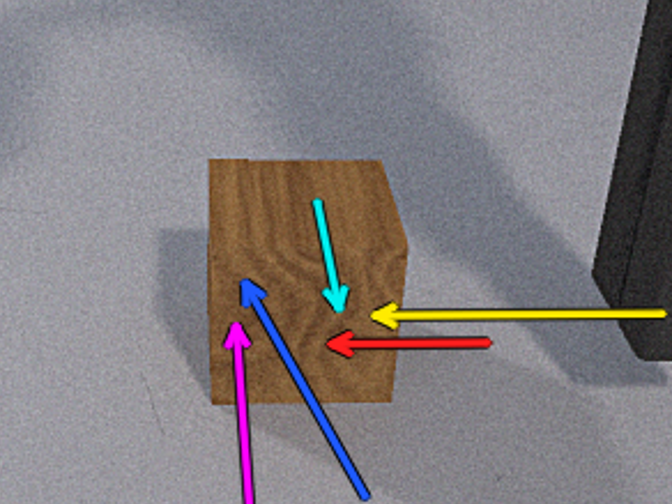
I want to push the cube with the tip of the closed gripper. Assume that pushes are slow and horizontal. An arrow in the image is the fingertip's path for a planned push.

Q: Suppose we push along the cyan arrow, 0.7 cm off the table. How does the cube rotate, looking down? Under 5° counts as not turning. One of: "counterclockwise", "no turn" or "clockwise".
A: clockwise

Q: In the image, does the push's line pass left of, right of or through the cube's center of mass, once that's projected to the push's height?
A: Right of it

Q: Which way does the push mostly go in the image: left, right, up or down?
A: down

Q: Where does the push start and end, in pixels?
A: From (317, 202) to (339, 308)
